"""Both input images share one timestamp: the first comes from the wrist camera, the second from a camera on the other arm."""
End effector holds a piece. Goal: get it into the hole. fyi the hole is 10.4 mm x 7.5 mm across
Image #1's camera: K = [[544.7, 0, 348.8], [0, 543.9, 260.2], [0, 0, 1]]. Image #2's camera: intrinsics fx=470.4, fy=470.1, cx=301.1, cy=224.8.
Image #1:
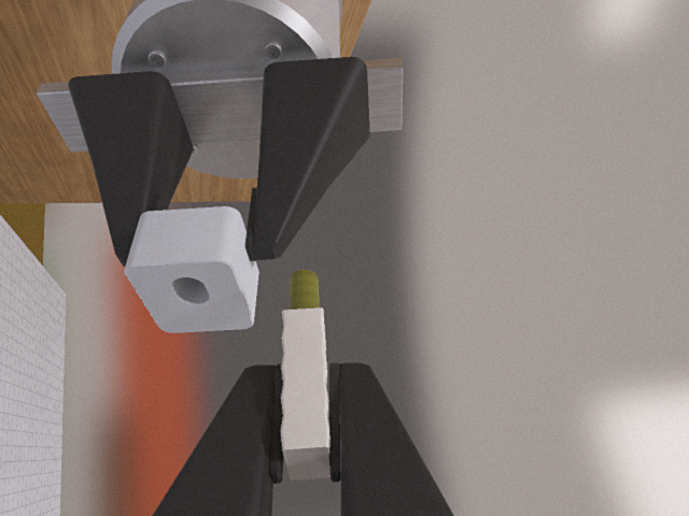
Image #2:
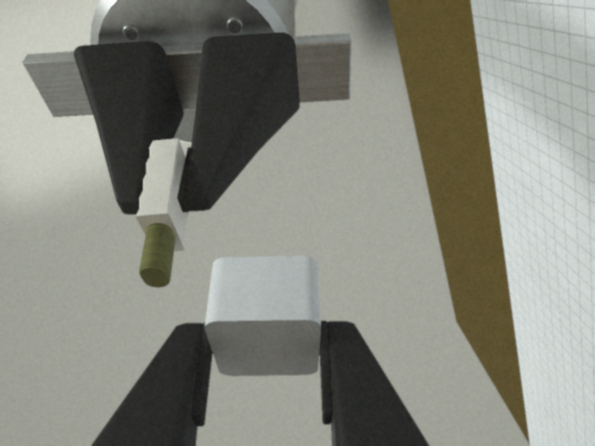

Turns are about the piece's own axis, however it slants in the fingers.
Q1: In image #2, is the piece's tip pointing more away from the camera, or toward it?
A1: toward
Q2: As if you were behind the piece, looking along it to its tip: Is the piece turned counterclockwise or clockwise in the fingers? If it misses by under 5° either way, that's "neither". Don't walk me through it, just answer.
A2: neither
